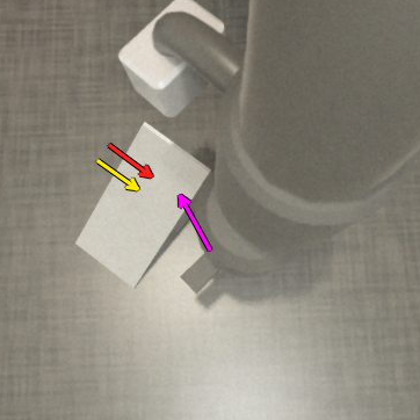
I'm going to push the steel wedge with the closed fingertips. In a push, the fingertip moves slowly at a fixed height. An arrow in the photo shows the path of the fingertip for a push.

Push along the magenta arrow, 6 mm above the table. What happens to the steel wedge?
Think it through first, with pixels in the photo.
The push goes from (209, 249) to (180, 196).
In the photo, it goes mostly up.
The center of mass is at (152, 197).
The push's line passes right of the center of mass.
Pushing up, right of the center of mass, turns it counterclockwise.
Answer: It slides, and turns counterclockwise by about 10° (seen from above).
